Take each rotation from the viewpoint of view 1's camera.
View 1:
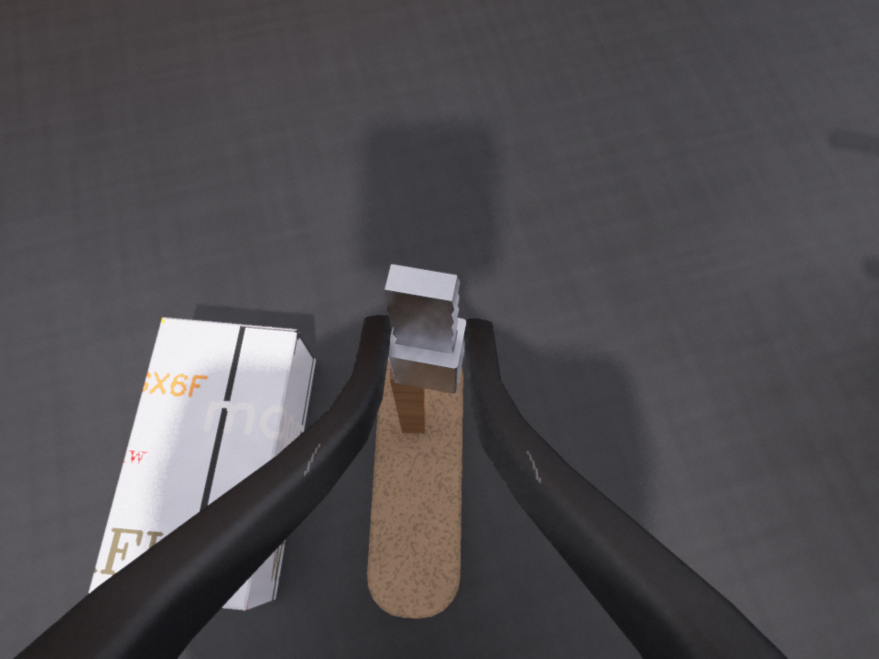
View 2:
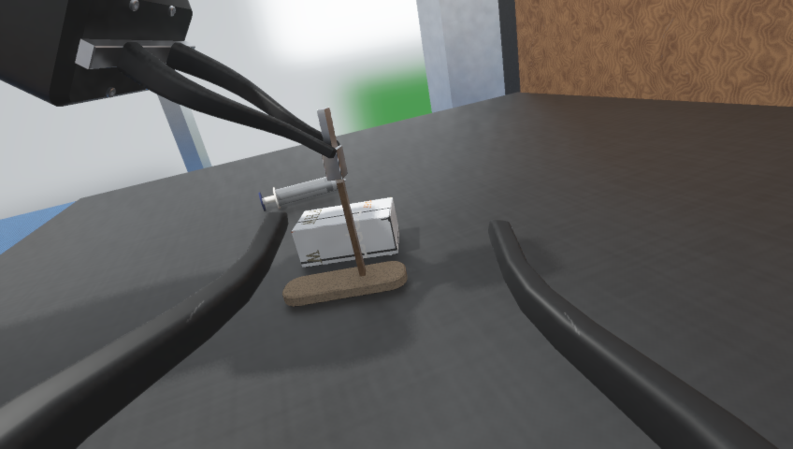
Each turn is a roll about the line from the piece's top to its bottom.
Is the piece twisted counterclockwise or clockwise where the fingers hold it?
Clockwise
